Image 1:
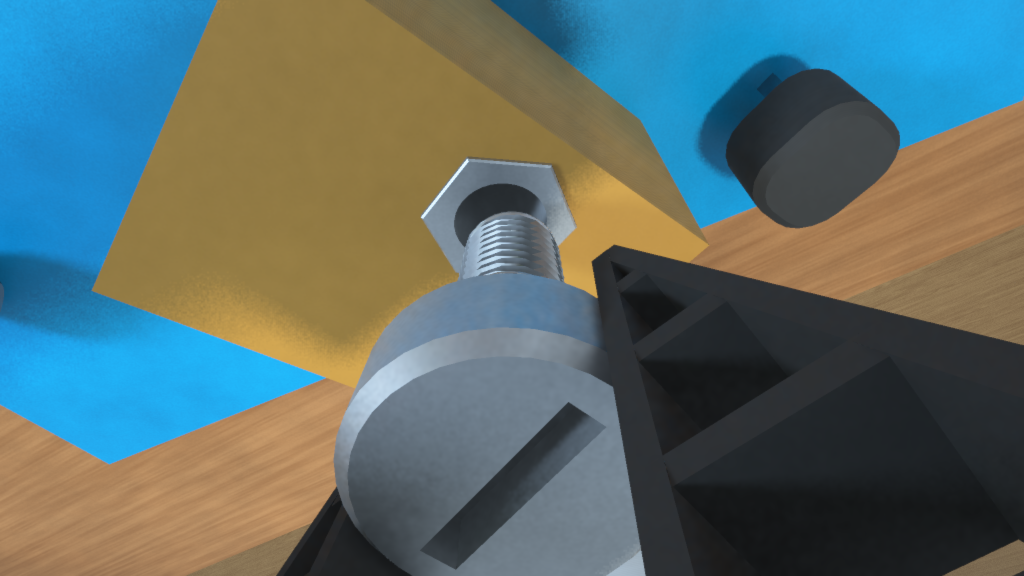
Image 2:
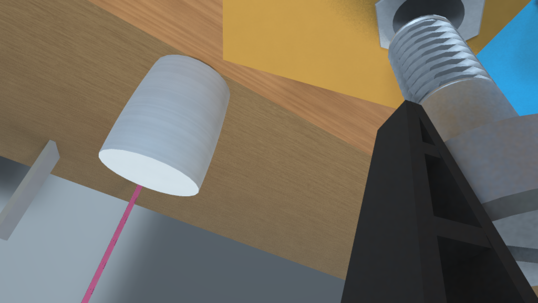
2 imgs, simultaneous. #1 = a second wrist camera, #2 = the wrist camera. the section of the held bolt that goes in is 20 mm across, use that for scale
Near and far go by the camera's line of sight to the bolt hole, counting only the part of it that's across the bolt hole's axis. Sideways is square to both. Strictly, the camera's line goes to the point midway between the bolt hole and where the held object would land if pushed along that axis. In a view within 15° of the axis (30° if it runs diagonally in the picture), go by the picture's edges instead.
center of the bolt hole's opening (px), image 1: (500, 223)
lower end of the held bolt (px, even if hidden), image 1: (512, 254)
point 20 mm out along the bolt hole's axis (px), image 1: (508, 283)
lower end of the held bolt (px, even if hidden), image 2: (420, 44)
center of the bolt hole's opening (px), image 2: (426, 20)
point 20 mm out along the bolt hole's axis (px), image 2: (426, 66)
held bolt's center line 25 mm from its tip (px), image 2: (447, 95)
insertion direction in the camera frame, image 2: [0.24, -0.86, 0.46]
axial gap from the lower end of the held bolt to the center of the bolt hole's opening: 8.3 mm
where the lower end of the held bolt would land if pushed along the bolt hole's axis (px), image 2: (420, 26)
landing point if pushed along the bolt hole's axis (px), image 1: (508, 231)
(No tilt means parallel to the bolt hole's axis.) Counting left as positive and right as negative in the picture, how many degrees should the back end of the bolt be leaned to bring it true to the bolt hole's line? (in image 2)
16°
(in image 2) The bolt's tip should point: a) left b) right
b
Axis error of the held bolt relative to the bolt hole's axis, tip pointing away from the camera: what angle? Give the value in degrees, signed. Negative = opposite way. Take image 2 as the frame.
8
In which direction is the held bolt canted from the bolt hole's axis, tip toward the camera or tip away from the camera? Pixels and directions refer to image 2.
away
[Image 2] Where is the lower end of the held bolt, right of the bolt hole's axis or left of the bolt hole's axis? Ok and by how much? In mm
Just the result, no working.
1.8 mm left
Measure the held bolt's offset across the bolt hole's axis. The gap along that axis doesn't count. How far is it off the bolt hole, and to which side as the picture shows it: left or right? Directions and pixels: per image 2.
1.8 mm to the left
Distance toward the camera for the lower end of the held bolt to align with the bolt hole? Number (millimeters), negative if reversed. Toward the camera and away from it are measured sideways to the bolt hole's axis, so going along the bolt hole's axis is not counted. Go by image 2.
2.0
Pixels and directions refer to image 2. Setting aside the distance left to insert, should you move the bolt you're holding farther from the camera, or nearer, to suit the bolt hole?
Nearer
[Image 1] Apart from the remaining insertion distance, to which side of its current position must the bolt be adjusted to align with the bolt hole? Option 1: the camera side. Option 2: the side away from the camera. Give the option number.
1
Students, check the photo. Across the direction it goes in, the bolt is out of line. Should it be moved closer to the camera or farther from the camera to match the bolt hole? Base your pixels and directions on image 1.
Closer
